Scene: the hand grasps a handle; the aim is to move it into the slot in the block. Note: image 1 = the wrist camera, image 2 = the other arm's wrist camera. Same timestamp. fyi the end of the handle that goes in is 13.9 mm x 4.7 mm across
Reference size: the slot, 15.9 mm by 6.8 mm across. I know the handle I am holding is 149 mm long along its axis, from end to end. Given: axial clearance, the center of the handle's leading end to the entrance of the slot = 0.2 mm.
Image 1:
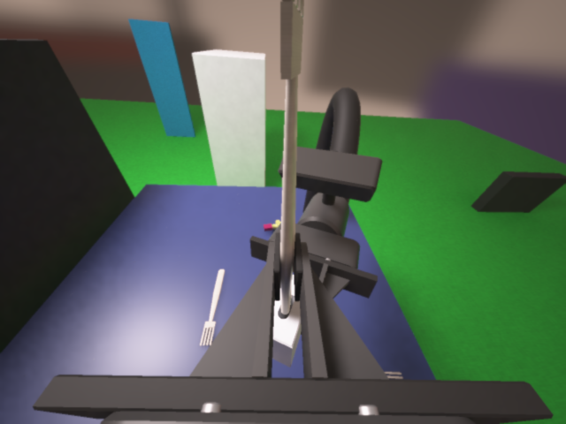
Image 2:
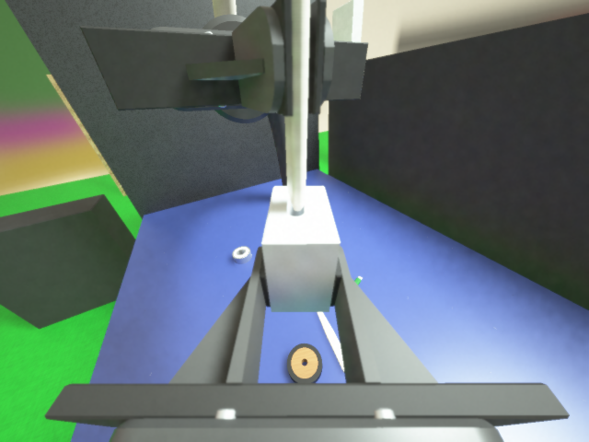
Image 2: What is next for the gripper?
Twist the handle 13° clockwise, as seen from its rear end. Then slide it straight in.
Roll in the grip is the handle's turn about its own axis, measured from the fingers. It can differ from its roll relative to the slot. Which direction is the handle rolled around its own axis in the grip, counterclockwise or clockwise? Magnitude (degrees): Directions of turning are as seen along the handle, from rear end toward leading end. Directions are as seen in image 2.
clockwise, 9°
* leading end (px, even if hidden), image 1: (286, 305)
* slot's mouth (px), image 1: (286, 305)
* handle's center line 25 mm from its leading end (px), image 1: (286, 282)
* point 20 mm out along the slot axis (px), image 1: (286, 288)
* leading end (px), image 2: (295, 205)
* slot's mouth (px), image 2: (295, 205)
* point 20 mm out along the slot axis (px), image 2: (295, 154)
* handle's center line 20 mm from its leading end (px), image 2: (295, 154)
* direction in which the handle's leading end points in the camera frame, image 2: [0.01, 0.82, 0.57]
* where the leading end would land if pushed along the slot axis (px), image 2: (295, 205)
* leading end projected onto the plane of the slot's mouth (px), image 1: (286, 305)
